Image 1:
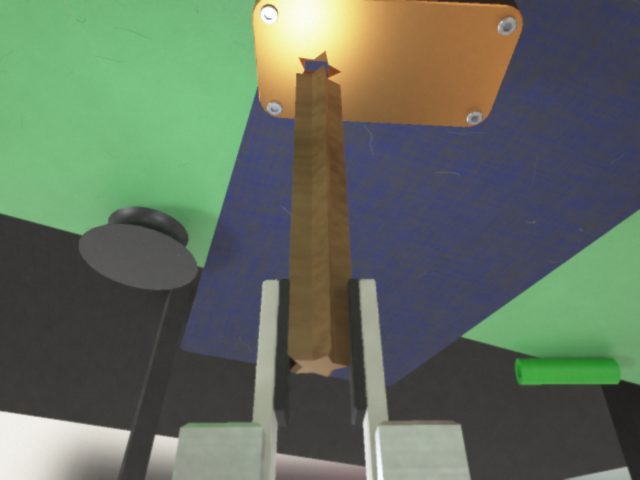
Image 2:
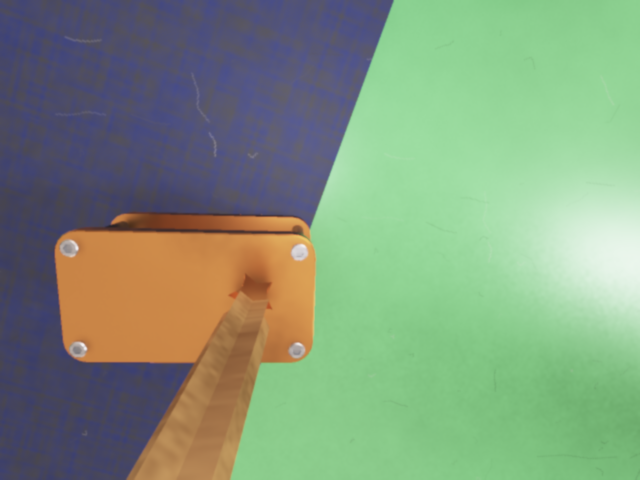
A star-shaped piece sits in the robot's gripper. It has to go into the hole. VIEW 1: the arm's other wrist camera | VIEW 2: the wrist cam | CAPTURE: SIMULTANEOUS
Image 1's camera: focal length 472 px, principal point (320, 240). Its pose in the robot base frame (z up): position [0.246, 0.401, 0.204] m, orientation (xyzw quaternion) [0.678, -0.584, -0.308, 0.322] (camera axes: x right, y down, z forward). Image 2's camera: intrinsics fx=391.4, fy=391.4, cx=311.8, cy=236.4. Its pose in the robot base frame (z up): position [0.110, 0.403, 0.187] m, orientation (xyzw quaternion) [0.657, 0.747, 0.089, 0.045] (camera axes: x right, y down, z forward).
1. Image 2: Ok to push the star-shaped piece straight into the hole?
Not yet. Swing the star-shaped piece's tail end 3 deg right, pivoting on its tip. Shift the star-shaped piece 1.8 mm towards the camera. Then guide it straight in.
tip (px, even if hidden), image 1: (316, 83)
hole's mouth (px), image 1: (317, 70)
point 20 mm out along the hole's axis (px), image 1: (314, 108)
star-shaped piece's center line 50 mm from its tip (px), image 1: (317, 202)
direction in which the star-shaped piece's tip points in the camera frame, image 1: [-0.01, -0.80, 0.60]
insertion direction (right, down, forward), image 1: [0.04, -0.80, 0.60]
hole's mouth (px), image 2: (252, 295)
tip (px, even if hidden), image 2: (249, 312)
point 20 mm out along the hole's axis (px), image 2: (245, 319)
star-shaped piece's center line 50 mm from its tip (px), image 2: (205, 417)
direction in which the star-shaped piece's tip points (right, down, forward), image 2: [0.00, -0.19, 0.98]
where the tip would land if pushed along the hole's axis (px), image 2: (252, 301)
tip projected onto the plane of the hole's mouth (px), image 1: (317, 65)
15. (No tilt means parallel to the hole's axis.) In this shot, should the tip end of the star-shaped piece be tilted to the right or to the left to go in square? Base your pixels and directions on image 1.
It should be tilted to the right.
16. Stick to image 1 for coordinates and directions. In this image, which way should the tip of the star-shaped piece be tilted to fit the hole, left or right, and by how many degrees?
Right, 3 degrees
